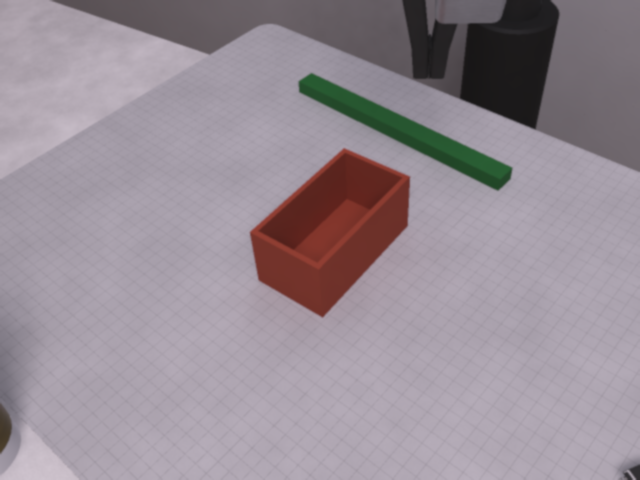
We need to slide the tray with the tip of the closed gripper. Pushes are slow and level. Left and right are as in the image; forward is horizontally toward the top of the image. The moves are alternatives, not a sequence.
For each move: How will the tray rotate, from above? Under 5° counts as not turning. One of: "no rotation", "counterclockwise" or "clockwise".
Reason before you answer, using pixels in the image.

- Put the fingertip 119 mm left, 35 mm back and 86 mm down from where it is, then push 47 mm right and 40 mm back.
Center of mass: [334, 233]
Path: [263, 207] to [328, 243]
Looking along the push, its line passes 17 mm right of the center of mass.
Pushing on the right turns it counterclockwise.
Answer: counterclockwise

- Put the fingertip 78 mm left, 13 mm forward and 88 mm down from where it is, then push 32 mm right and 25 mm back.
Center of mass: [334, 233]
Path: [320, 163] to [362, 183]
Looking along the push, its line passes 49 mm left of the center of mass.
Pushing on the left turns it clockwise.
Answer: clockwise

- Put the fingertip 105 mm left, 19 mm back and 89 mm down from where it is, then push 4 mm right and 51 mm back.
Center of mass: [334, 233]
Path: [283, 193] to [286, 242]
Looking along the push, its line passes 34 mm right of the center of mass.
Pushing on the right turns it counterclockwise.
Answer: counterclockwise

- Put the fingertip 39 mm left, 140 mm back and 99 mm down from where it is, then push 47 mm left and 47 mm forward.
Center of mass: [334, 233]
Path: [381, 329] to [309, 276]
Looking along the push, its line passes 38 mm left of the center of mass.
Pushing on the left turns it clockwise.
Answer: clockwise

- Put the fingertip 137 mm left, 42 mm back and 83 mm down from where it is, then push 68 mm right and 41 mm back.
Center of mass: [334, 233]
Path: [239, 211] to [333, 249]
Looking along the push, its line passes 23 mm right of the center of mass.
Pushing on the right turns it counterclockwise.
Answer: counterclockwise
